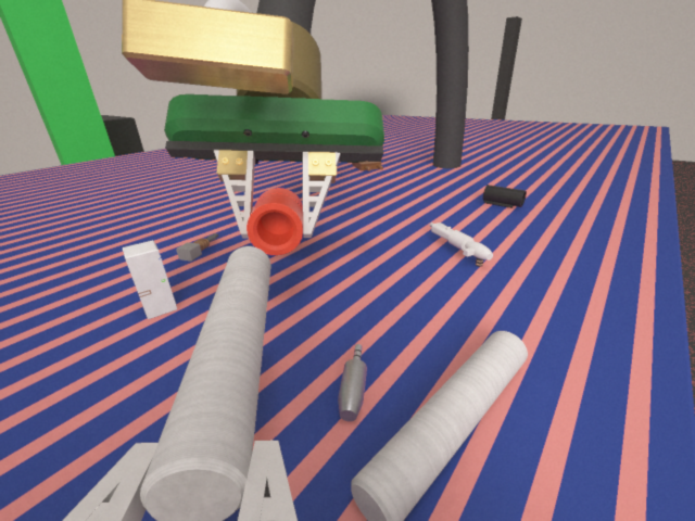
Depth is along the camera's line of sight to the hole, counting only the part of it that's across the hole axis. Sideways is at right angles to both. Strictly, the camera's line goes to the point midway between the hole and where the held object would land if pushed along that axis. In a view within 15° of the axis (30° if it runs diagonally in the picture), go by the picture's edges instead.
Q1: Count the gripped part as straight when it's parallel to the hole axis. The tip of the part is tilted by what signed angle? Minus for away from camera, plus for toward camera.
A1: -2°

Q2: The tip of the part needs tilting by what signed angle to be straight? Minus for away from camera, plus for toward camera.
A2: +2°

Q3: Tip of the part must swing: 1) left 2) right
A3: 2

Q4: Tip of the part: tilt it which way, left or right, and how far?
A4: 3° to the right

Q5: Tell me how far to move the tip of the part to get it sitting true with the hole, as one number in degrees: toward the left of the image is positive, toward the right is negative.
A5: -3°

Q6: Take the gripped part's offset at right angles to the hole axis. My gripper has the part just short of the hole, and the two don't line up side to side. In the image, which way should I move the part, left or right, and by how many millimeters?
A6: Right, 6.6 mm
